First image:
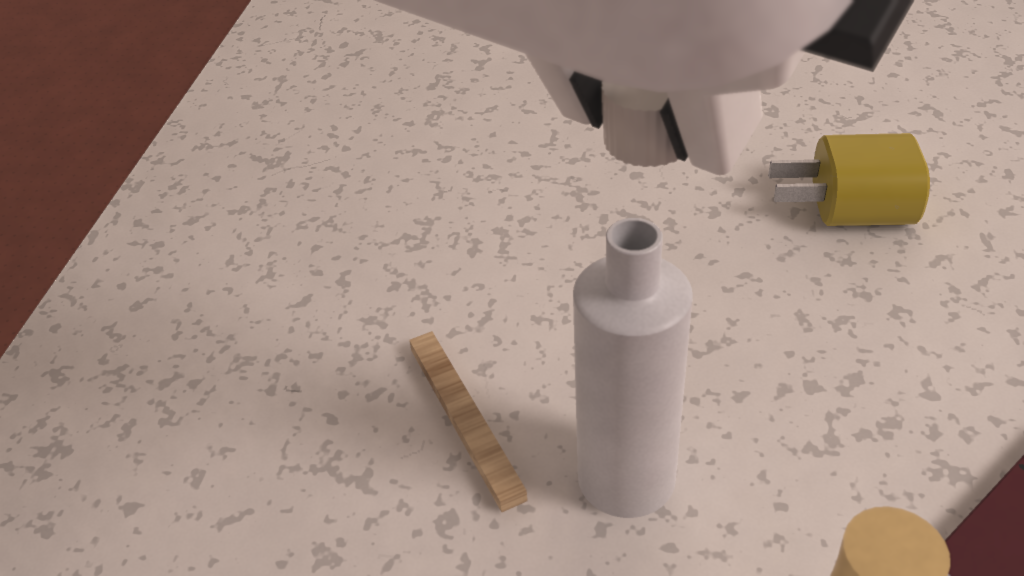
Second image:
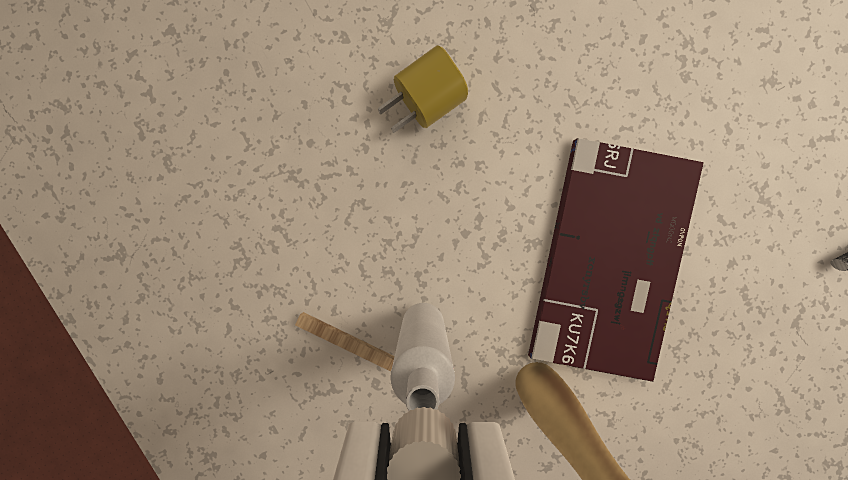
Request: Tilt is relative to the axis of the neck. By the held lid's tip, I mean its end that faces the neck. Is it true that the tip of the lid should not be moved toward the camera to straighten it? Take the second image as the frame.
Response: Yes
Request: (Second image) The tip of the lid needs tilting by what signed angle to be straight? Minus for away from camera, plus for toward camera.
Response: -1.8°
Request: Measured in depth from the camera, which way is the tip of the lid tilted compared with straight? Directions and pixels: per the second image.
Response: Toward the camera
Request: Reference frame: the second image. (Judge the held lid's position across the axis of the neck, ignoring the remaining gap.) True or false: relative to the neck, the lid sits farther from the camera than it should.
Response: False
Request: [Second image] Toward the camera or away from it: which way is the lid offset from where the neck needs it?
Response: Toward
